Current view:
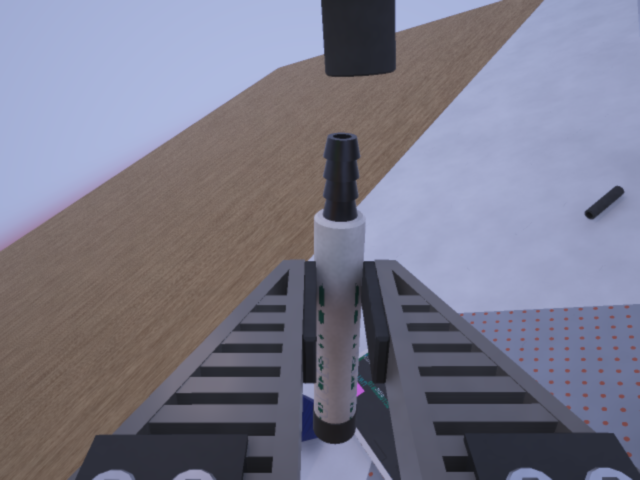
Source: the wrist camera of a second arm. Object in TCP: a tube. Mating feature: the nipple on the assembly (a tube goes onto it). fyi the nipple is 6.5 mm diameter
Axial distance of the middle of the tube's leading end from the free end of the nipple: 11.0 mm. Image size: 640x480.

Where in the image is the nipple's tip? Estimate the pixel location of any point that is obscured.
(342, 136)
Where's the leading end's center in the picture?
(360, 73)
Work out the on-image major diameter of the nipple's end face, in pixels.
30 px
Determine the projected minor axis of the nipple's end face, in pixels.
8 px
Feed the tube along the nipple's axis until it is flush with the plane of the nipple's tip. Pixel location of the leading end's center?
(357, 144)
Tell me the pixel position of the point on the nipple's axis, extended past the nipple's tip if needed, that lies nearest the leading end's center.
(344, 68)
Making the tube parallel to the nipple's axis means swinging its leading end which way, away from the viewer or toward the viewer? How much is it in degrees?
away, 3.4°
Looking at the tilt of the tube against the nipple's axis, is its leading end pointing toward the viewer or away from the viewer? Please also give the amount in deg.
toward, 3.4°
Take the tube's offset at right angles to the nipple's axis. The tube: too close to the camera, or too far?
Too close
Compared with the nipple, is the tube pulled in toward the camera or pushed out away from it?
Pulled in
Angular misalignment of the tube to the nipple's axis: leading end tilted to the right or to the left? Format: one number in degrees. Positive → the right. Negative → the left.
4.5
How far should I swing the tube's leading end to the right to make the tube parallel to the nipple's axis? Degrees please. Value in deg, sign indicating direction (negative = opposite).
-4.5
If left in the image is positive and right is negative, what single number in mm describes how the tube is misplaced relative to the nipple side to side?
-2.6 mm
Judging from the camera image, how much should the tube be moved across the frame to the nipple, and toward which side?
2.6 mm toward the left
